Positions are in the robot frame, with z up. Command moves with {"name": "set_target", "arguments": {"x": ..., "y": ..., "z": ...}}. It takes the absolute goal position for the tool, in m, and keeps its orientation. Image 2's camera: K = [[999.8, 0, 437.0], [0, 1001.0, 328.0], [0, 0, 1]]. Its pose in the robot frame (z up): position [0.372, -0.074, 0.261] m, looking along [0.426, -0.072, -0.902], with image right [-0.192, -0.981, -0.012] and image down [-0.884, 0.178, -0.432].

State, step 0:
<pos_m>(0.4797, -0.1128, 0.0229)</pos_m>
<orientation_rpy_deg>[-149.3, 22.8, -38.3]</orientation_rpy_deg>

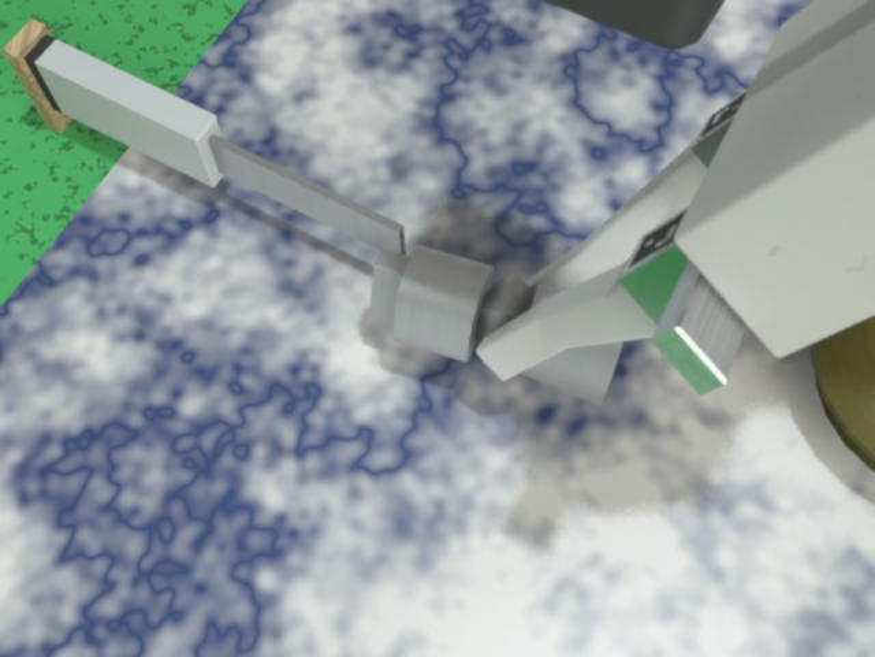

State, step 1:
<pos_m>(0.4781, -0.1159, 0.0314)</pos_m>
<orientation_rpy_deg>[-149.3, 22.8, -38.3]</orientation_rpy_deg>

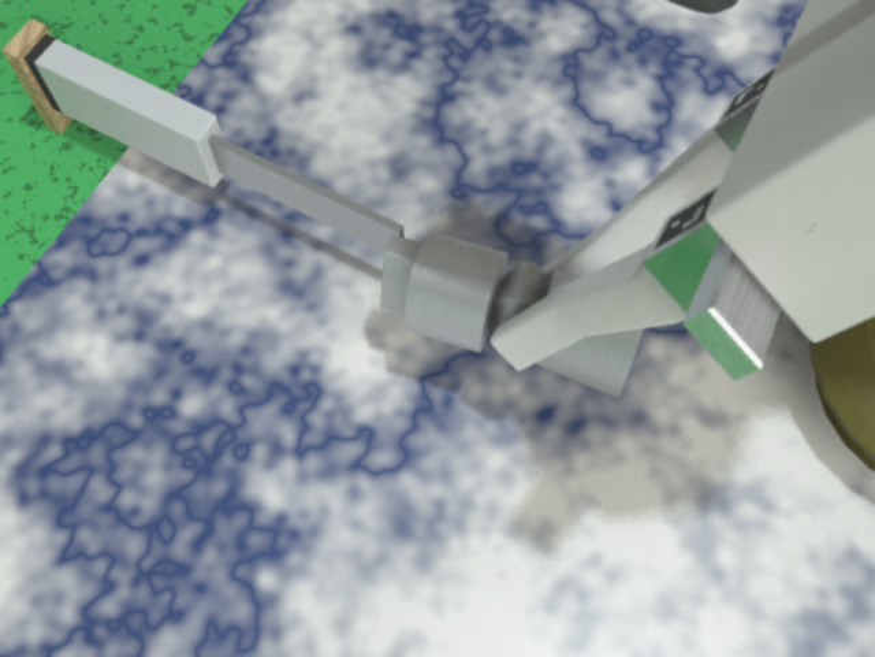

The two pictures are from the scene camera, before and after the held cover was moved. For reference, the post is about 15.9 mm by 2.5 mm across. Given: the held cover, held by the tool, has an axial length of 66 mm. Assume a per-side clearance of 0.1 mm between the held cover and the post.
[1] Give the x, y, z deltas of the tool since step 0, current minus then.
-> (-0.0016, -0.0031, 0.0085)
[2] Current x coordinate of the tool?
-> 0.4781
